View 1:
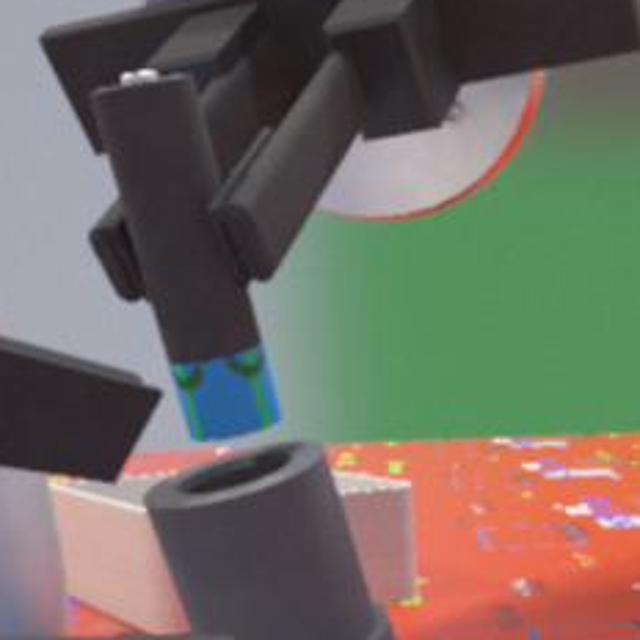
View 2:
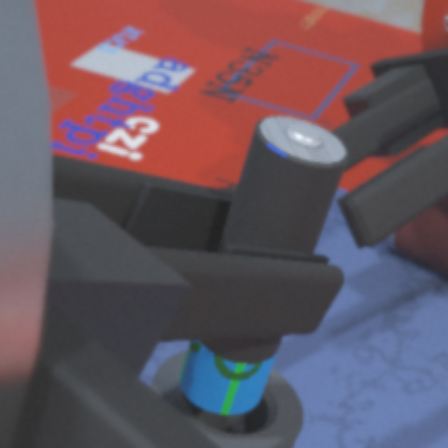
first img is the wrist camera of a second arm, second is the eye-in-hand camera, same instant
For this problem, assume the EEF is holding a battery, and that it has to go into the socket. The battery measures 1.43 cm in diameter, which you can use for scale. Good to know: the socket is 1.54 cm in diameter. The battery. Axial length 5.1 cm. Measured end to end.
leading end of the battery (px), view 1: [236, 429]
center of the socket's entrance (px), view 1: [234, 472]
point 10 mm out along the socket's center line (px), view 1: [213, 409]
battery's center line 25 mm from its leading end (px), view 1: [191, 264]
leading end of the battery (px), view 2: [220, 387]
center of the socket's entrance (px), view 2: [230, 399]
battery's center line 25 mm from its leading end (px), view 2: [258, 274]
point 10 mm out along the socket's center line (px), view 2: [247, 358]
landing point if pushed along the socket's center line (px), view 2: [211, 409]
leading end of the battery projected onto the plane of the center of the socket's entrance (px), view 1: [247, 462]
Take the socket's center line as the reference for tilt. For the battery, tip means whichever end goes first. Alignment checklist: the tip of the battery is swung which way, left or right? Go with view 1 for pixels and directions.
left
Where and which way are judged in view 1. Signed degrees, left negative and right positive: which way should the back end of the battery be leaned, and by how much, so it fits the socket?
-3°
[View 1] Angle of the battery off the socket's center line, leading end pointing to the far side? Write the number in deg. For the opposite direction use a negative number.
-1
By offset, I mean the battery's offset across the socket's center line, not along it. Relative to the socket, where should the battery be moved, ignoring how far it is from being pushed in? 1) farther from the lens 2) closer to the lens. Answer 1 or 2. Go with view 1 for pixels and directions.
2
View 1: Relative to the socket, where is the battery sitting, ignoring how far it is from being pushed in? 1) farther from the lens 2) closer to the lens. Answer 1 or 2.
1
